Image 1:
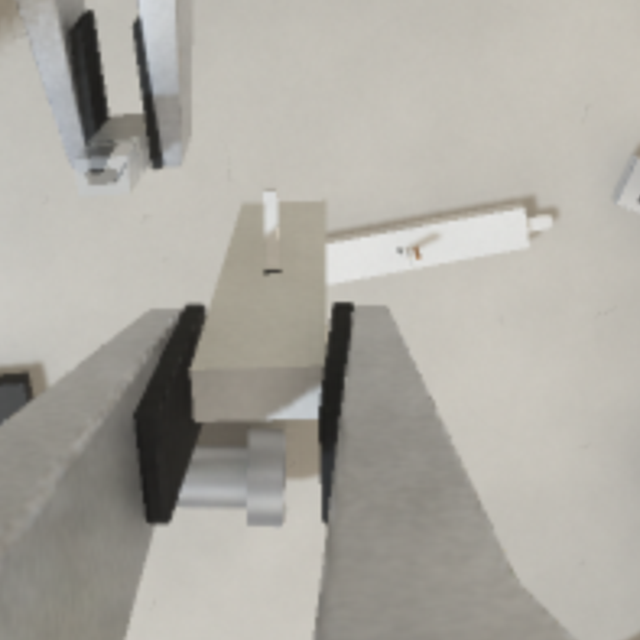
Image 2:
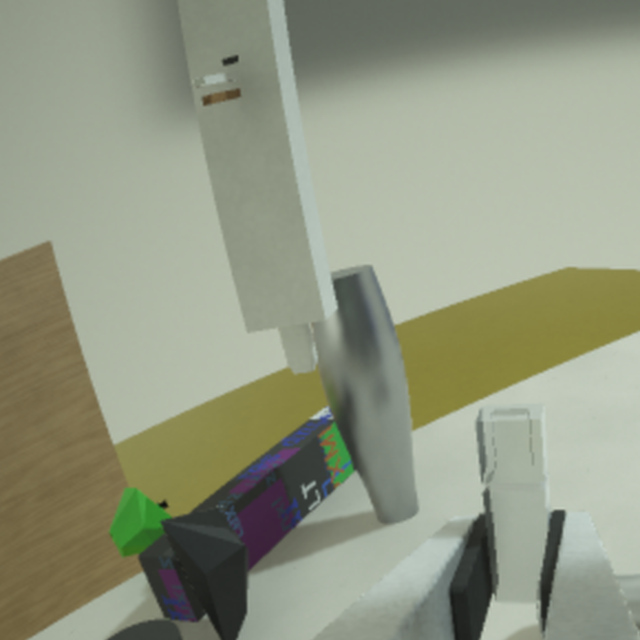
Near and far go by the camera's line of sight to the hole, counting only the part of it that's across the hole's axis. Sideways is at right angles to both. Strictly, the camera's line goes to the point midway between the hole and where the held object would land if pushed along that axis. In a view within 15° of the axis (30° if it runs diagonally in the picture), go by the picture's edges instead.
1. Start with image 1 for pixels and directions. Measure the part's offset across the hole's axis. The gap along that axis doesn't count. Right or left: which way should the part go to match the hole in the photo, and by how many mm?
Left, 22.6 mm

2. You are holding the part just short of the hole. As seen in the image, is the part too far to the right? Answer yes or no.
Yes

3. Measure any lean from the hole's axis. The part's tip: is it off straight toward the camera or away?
Away, by 6°.

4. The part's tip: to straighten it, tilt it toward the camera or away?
Toward, by 6°.
